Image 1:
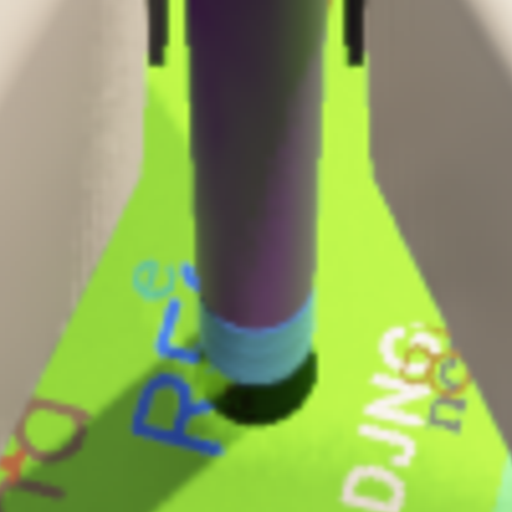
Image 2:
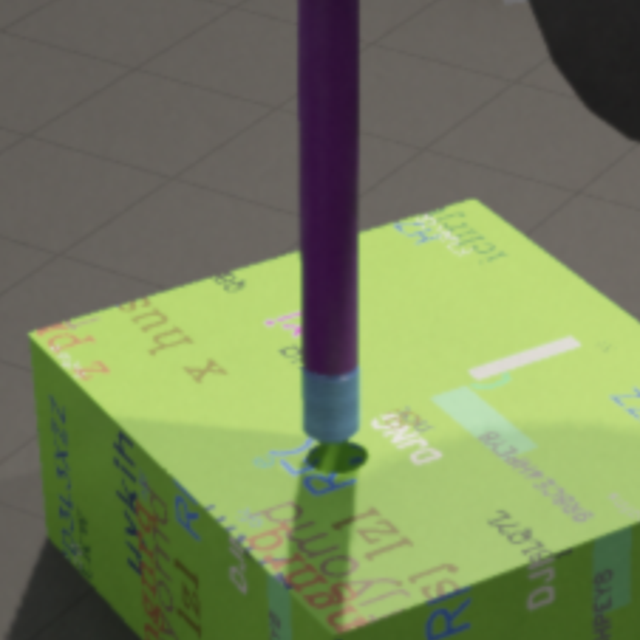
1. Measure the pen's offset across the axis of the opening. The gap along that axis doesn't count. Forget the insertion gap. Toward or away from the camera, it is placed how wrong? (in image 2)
Too far away from the camera
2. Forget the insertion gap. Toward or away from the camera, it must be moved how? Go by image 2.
Toward the camera
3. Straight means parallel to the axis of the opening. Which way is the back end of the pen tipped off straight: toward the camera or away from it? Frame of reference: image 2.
The back end is tipped away from the camera.
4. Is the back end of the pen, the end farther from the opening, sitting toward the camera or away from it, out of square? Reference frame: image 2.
Away from it
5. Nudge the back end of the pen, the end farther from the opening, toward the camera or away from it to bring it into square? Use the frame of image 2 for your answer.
Toward the camera
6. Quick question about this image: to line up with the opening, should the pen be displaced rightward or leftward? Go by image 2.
It should be displaced rightward.
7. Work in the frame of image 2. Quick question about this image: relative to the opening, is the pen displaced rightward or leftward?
It's displaced leftward.
